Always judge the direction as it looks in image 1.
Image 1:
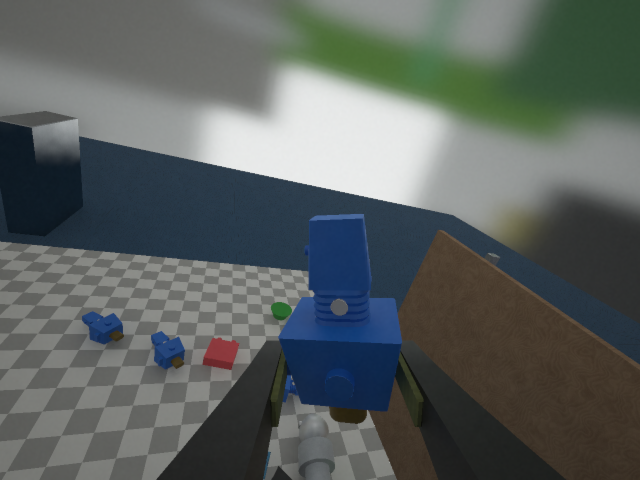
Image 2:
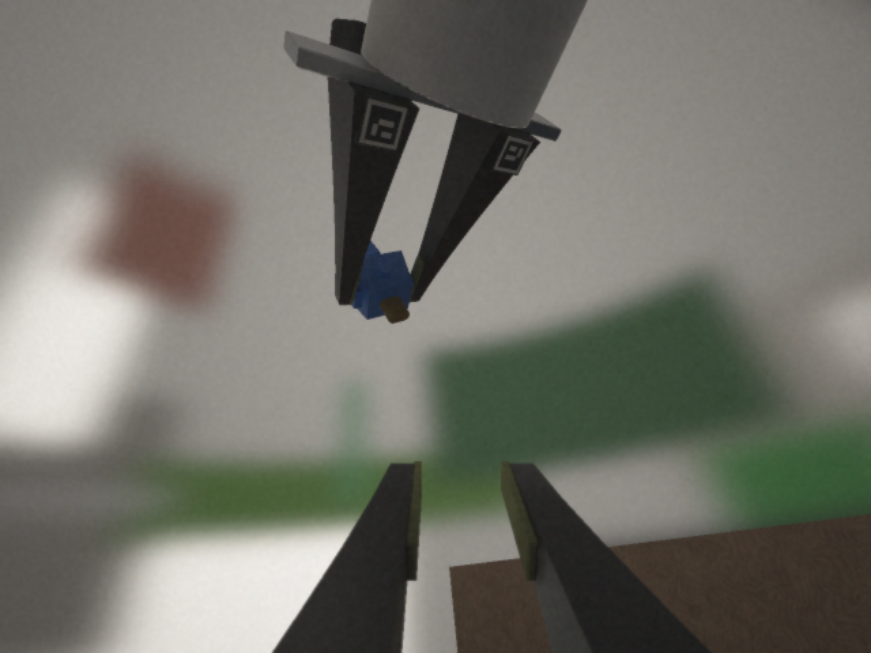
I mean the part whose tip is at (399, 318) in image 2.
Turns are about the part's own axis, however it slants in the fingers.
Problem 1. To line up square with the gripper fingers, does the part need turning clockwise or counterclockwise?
Counterclockwise
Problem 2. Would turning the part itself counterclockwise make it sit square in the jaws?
Yes
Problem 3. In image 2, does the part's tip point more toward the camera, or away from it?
Toward
